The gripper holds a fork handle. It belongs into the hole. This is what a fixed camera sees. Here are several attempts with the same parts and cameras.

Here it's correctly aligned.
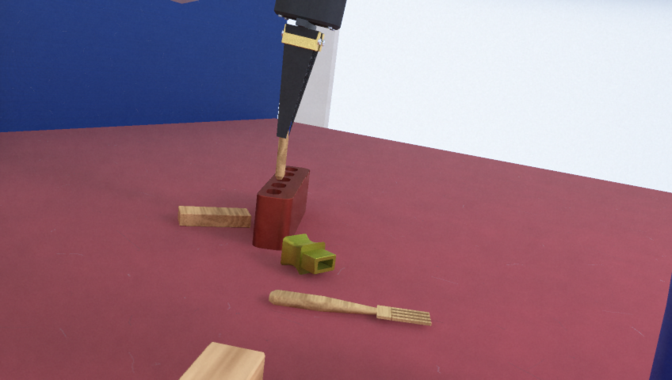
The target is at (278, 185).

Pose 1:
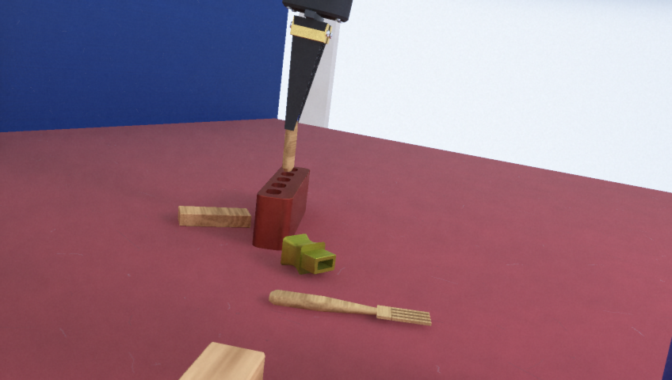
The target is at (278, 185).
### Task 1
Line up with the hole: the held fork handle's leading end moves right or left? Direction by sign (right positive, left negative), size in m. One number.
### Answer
-0.007
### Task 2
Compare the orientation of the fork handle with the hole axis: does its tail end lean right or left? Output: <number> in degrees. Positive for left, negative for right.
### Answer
1
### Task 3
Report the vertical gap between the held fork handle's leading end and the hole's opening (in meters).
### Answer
0.014 m

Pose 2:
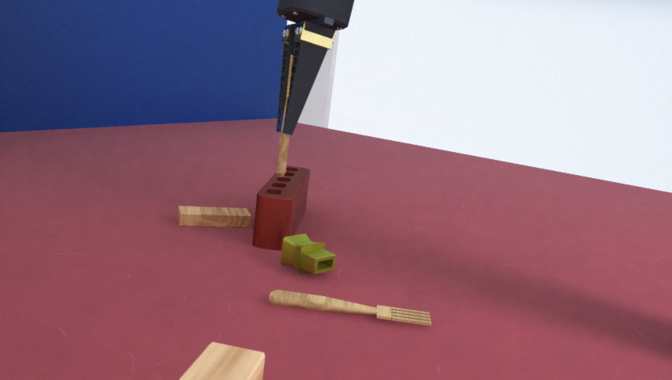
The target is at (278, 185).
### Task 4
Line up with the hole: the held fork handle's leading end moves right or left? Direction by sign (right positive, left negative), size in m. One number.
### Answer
-0.001
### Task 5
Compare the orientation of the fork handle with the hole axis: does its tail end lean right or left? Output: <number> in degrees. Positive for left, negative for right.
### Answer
0
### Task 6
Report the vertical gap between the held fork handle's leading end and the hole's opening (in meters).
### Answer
0.009 m

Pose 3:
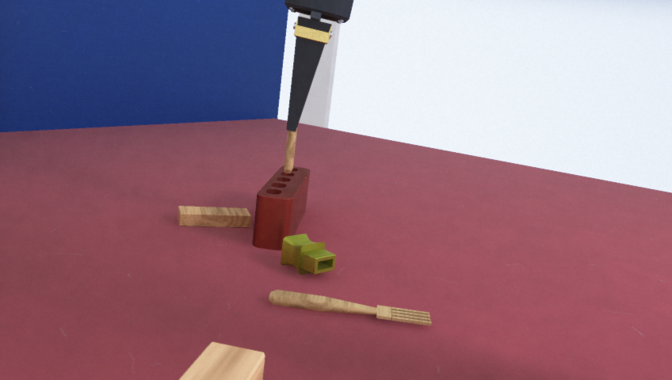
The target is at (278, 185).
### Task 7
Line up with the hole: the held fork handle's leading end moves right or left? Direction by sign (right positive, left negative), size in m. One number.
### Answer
-0.007
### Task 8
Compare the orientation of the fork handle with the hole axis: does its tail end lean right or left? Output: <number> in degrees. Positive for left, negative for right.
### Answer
0
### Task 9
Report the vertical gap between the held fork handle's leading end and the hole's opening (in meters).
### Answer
0.014 m

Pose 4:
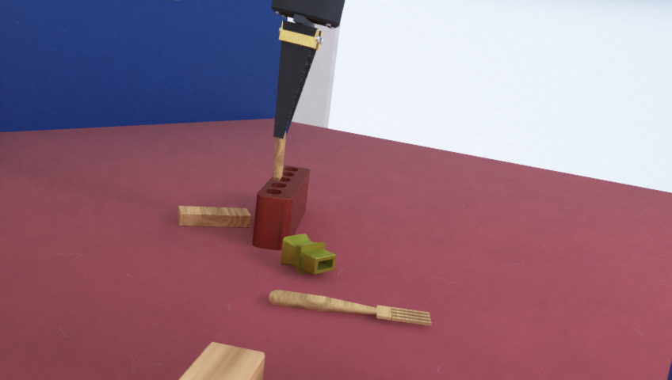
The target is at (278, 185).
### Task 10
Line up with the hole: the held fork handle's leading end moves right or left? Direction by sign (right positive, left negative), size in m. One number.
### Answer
0.002
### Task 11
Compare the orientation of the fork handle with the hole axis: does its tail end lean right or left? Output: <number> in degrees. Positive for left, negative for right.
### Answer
1
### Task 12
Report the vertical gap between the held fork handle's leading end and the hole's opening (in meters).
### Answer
0.008 m

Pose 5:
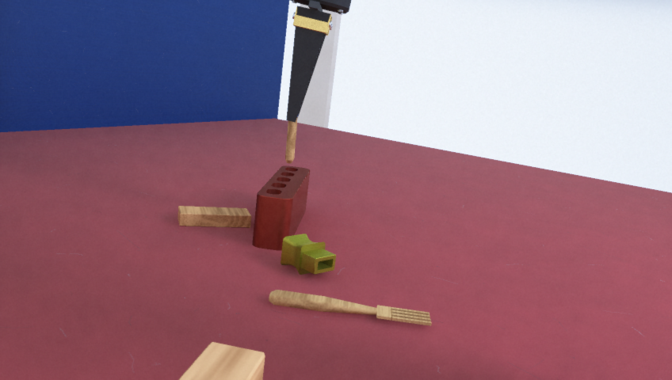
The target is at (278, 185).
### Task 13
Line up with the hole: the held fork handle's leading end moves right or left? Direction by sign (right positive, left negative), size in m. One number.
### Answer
-0.008
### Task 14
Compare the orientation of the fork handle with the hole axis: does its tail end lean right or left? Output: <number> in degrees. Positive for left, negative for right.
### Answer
1
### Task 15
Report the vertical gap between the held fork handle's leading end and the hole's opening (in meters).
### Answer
0.023 m

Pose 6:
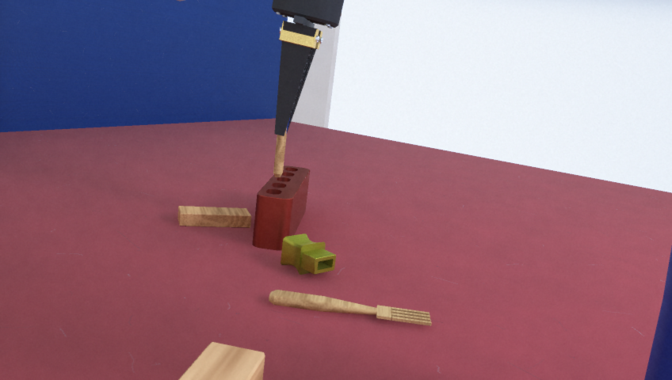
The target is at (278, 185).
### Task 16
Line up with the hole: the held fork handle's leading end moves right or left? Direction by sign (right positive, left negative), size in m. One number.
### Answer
0.002
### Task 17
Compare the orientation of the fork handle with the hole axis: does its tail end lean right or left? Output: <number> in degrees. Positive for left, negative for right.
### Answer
0
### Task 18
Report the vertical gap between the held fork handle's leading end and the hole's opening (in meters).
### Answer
0.008 m
